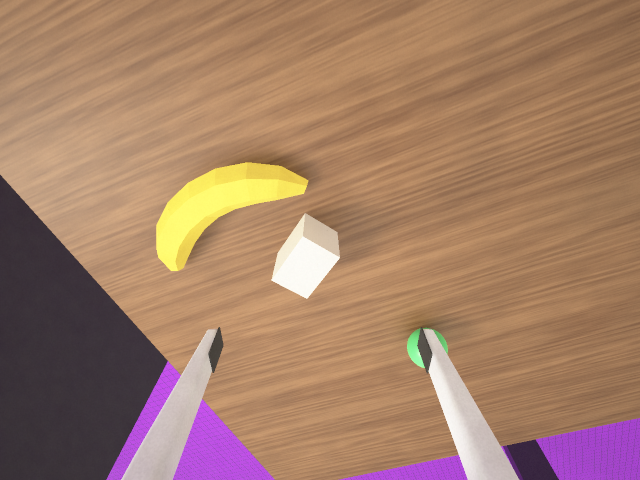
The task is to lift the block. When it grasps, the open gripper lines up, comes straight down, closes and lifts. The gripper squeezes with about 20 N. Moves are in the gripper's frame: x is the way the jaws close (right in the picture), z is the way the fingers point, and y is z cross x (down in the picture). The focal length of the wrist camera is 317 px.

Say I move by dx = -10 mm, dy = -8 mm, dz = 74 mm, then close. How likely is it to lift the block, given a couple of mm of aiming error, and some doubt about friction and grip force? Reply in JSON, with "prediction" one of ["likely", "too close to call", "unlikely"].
{"prediction": "likely"}
